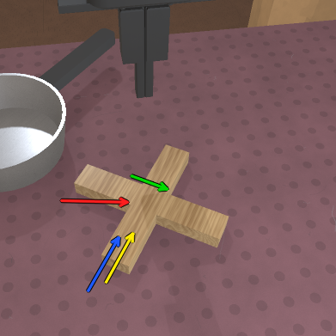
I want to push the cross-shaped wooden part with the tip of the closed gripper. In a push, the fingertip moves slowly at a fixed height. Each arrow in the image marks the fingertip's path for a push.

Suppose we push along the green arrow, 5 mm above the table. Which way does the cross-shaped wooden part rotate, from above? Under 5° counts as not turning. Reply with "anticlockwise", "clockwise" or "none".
clockwise
